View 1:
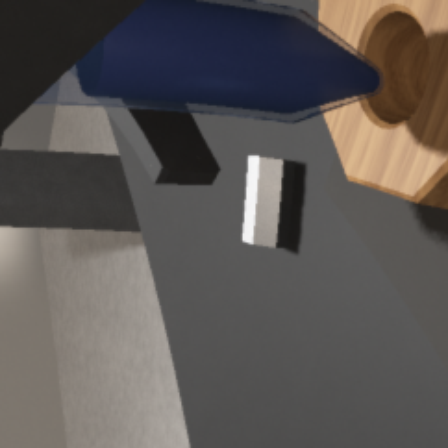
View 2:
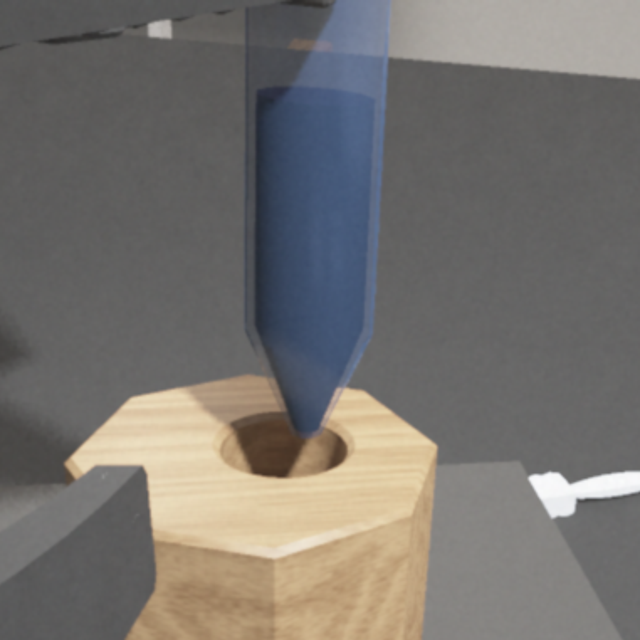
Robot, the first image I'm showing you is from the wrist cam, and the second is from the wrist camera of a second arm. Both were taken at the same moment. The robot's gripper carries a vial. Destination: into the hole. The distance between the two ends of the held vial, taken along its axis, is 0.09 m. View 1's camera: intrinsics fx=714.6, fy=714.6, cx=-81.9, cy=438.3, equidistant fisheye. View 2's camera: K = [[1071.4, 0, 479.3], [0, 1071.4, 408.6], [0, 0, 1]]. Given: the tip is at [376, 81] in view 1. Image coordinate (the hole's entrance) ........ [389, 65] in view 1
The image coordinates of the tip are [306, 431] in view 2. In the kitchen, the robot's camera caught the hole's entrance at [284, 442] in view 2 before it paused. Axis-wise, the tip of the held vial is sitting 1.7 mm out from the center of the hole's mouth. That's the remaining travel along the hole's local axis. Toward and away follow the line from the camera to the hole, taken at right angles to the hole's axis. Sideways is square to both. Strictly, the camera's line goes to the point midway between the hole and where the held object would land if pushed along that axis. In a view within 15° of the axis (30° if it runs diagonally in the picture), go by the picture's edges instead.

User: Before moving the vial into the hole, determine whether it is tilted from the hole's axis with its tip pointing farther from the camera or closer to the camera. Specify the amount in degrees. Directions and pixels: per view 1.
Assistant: Farther, 2°
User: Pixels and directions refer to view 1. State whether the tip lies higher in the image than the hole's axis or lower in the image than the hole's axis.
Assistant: Lower
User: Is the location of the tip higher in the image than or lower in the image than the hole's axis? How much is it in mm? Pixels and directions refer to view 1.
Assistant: Lower, 3.1 mm
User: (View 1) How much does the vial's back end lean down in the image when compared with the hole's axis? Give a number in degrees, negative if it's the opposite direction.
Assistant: 1
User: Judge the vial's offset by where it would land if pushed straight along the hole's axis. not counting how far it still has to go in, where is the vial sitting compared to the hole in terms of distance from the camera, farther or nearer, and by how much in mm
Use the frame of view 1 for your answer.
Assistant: farther, 0.9 mm
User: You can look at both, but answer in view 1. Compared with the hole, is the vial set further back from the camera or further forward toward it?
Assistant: Further back
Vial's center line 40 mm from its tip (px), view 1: [154, 47]
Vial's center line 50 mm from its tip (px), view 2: [315, 94]
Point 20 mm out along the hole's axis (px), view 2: [285, 321]
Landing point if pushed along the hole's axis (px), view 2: [305, 441]
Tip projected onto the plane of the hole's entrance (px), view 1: [384, 83]
